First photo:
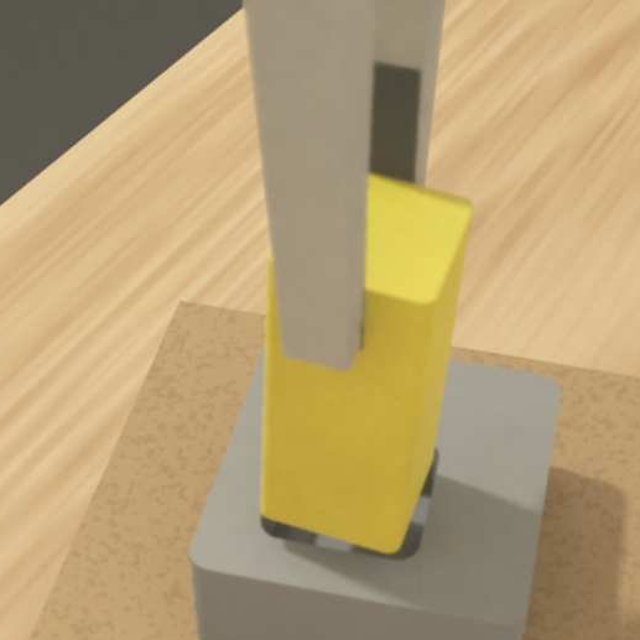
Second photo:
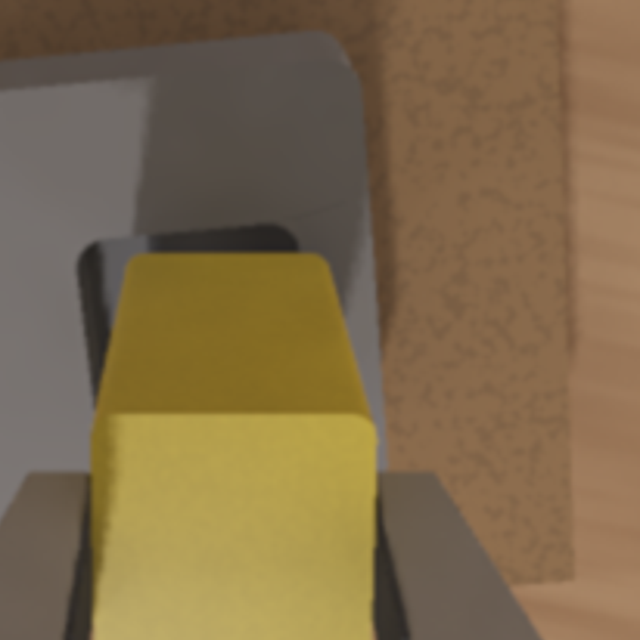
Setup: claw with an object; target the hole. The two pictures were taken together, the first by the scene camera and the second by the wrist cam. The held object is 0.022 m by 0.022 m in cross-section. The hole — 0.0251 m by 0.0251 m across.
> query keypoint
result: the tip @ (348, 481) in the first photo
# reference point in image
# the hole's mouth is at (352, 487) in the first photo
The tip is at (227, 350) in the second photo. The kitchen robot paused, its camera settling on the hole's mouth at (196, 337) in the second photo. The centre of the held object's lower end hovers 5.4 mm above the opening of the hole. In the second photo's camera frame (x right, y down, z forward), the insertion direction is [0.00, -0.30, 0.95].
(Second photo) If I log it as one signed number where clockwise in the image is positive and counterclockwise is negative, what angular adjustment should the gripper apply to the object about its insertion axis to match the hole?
-6°

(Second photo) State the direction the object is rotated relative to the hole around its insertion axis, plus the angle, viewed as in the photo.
clockwise, 6°

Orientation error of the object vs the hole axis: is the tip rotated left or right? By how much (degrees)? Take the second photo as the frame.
0 degrees

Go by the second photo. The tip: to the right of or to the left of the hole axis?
right

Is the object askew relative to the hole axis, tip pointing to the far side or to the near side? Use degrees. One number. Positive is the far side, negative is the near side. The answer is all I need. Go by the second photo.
2

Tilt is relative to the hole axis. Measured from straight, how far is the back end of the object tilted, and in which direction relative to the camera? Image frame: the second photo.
2°, toward the camera
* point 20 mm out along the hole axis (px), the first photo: (355, 400)
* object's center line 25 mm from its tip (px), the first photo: (359, 369)
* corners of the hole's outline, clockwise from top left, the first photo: (293, 417), (443, 443), (415, 564), (255, 534)
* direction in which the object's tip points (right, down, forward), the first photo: [-0.07, 0.69, 0.72]
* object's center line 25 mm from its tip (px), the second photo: (229, 430)
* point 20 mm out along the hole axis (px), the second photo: (194, 402)
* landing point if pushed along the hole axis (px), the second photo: (226, 334)
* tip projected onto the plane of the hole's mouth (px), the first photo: (347, 504)

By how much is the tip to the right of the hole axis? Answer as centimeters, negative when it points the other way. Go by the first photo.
-0.06
